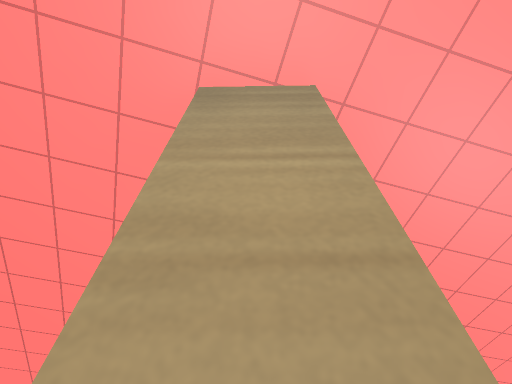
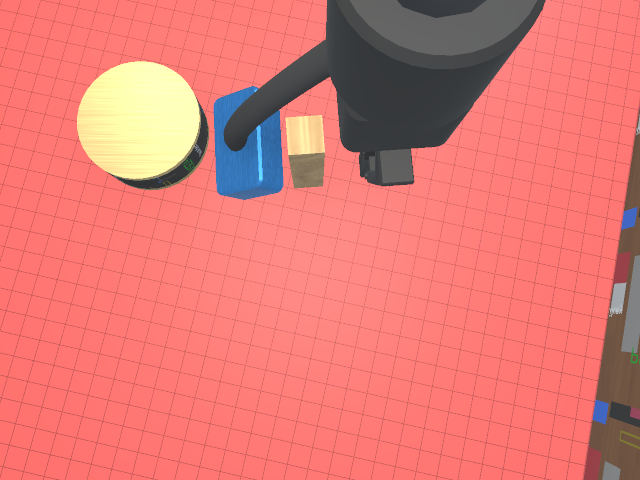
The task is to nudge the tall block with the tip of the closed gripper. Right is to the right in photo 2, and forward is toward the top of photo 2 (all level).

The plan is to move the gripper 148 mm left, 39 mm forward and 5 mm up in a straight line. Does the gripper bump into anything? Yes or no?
Yes
